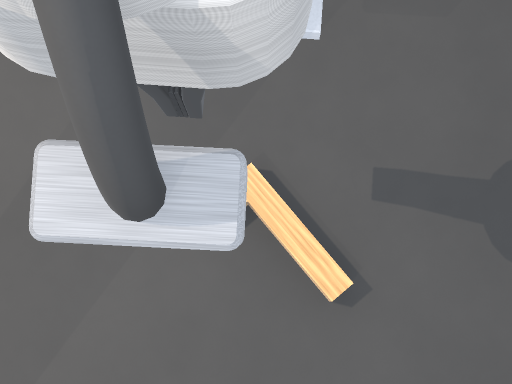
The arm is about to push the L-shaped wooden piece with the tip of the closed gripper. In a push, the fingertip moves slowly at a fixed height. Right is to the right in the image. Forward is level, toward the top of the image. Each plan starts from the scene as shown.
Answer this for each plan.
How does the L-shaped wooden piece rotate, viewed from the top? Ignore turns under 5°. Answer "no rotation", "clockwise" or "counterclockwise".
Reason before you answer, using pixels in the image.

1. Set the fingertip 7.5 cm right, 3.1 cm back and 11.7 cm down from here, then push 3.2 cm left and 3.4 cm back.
Center of mass: (270, 226)
Path: (327, 204) to (276, 258)
Looking along the push, its line passes 1.6 cm left of the center of mass.
Pushing on the left turns it clockwise.
Answer: clockwise

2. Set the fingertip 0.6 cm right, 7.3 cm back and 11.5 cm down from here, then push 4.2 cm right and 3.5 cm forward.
Center of mass: (270, 226)
Path: (216, 271) to (285, 214)
The line of the push goes through the center of mass.
That leaves almost no lever to turn it.
Answer: no rotation
